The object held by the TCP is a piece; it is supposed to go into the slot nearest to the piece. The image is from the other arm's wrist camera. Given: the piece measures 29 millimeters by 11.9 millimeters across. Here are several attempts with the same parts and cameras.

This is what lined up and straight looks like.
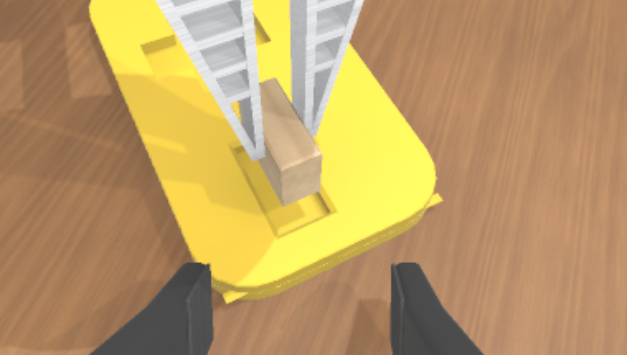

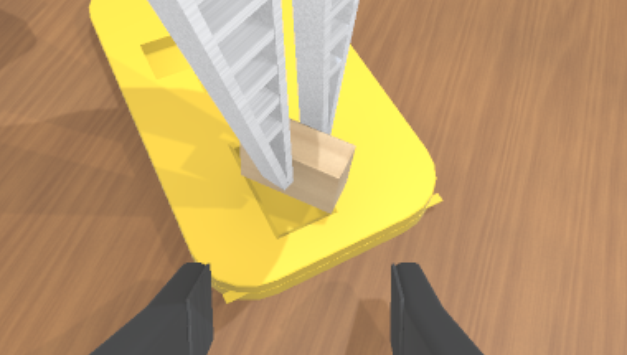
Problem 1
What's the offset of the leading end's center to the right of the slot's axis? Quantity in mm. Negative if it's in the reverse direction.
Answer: +4.0
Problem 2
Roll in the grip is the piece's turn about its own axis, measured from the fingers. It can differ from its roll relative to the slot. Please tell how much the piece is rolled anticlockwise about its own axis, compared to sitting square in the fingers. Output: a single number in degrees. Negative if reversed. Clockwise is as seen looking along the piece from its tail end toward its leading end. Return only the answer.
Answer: +12
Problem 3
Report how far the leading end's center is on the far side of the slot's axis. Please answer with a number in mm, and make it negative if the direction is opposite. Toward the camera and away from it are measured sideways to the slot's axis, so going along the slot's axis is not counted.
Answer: -5.0
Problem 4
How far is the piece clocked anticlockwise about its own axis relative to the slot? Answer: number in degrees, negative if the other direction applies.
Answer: +39
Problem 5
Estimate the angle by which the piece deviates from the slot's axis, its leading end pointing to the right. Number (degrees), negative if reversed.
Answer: -4
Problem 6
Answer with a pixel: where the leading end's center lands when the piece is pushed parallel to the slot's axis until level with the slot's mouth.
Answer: (294, 190)
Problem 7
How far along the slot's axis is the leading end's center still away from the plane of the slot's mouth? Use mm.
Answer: 6.0 mm

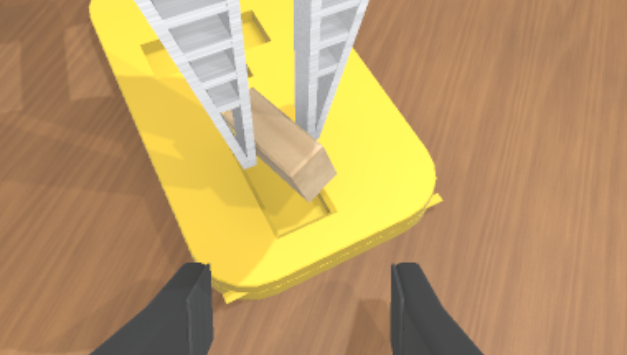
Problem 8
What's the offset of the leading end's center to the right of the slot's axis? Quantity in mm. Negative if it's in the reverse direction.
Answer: +3.2
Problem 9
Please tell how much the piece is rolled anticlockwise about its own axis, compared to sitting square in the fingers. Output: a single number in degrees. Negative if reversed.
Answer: +17
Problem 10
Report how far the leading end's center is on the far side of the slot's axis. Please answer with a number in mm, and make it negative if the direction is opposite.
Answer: +1.2
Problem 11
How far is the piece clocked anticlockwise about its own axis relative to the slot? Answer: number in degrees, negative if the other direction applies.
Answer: +17
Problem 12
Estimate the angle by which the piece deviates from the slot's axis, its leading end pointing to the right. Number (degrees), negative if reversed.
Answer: +15
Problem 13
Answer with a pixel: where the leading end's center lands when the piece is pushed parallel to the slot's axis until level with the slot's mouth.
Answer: (291, 173)
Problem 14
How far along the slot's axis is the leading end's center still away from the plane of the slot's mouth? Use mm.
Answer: 7.5 mm

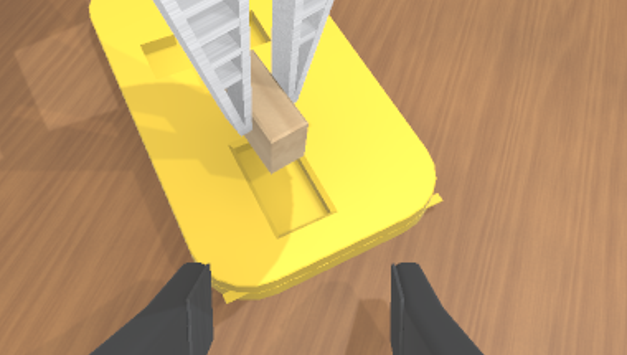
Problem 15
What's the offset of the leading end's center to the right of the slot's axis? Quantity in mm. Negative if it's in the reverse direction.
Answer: -4.7
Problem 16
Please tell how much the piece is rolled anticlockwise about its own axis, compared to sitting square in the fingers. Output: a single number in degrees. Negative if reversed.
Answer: -5
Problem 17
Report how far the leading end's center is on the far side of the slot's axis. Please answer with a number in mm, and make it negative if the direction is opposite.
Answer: +12.3
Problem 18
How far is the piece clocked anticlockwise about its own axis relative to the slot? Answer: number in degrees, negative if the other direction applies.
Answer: +7
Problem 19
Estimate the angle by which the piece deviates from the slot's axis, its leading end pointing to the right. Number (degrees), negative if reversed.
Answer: -2
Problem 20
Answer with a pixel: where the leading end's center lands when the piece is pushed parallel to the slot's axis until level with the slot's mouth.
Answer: (263, 145)
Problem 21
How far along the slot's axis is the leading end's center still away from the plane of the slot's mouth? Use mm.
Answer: 8.5 mm

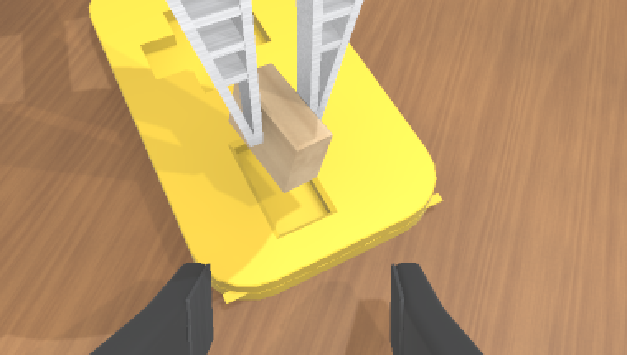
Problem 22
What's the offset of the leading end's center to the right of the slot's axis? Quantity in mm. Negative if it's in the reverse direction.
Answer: -2.2
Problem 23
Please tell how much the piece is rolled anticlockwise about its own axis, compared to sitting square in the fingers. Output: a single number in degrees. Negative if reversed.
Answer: +9
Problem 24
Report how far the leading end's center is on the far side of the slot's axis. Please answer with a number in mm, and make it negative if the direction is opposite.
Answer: +1.6
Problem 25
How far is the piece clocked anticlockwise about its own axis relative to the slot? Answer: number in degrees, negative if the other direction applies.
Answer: +9
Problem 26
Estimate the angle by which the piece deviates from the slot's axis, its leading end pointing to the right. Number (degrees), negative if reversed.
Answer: -11
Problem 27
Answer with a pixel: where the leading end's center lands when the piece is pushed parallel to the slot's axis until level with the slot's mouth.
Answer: (273, 172)
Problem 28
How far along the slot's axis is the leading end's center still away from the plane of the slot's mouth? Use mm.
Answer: 12.6 mm

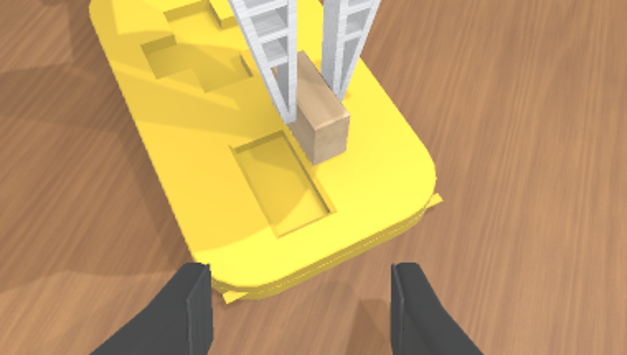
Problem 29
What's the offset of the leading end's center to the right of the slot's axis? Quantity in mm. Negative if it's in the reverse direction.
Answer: +8.8
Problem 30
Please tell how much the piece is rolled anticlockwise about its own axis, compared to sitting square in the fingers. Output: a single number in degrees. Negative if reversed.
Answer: +2
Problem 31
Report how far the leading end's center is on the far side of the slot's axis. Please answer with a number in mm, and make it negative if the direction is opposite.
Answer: +18.7
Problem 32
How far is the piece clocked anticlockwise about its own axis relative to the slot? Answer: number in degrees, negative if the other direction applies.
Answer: +2
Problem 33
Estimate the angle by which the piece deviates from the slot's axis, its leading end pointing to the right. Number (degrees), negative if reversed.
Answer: 0
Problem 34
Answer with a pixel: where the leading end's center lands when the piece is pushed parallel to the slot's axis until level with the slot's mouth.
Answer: (307, 127)
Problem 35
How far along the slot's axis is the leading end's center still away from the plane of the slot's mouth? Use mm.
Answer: 0.2 mm
